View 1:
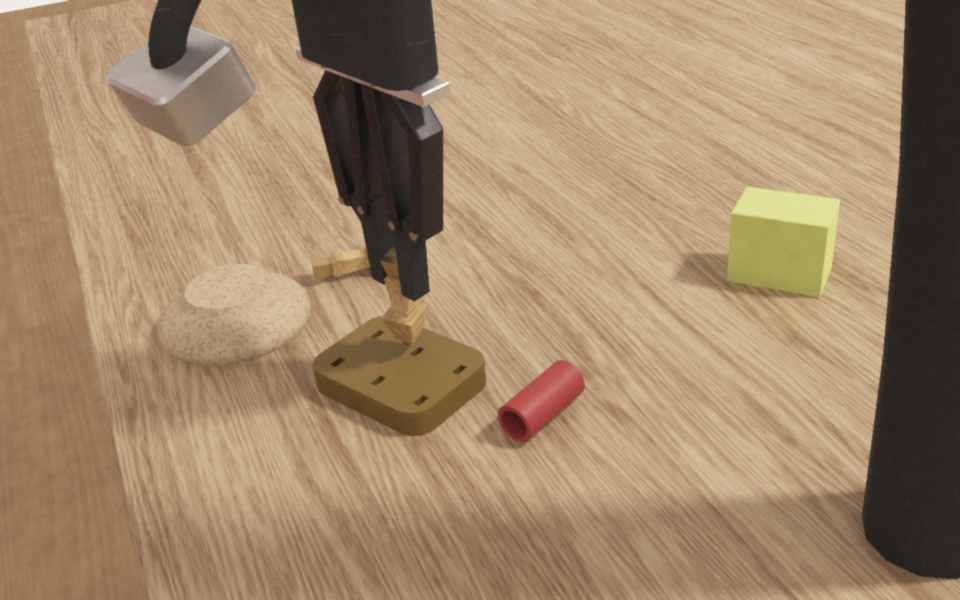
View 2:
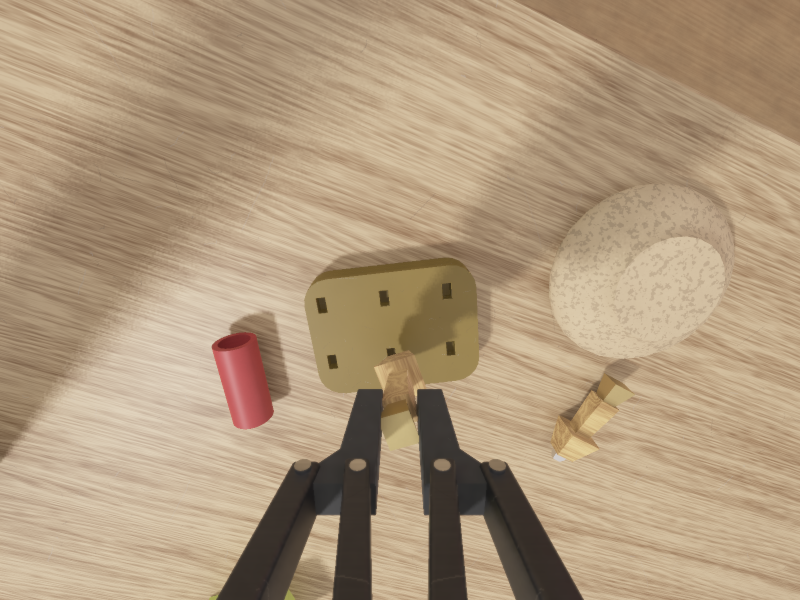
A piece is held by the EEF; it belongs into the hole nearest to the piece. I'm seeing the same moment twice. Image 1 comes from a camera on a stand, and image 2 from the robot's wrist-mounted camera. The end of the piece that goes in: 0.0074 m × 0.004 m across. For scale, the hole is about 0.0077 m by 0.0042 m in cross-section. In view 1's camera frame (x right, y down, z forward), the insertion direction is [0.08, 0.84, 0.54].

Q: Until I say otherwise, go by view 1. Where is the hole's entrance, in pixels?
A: (416, 351)

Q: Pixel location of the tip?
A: (409, 343)

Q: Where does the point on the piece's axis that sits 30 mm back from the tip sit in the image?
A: (403, 298)

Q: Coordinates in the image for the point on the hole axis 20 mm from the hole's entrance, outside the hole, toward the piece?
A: (412, 320)

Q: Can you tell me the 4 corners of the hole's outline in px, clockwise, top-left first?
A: (409, 353), (418, 346), (424, 349), (414, 356)

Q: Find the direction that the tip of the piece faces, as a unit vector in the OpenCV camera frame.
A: [0.07, 0.79, 0.61]

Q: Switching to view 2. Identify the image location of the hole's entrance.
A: (391, 355)

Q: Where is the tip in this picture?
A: (401, 358)

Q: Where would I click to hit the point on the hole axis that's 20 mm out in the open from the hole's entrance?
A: (392, 376)

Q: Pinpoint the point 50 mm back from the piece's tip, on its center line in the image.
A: (399, 418)

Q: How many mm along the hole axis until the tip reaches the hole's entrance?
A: 3 mm

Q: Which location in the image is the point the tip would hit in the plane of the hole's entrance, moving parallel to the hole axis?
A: (401, 354)

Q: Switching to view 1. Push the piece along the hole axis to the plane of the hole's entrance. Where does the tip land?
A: (410, 348)

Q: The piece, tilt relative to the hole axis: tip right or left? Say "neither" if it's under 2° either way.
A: neither

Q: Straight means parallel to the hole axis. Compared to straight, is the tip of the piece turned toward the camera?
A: No

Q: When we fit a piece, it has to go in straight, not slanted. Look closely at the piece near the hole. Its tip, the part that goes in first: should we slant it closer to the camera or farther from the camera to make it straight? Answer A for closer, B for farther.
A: A

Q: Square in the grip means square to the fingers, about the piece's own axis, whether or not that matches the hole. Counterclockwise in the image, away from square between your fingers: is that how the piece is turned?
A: Yes

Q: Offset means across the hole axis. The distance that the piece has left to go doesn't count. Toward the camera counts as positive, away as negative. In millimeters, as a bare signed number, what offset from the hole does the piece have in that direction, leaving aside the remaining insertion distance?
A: -4

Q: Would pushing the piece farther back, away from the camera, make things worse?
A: Yes
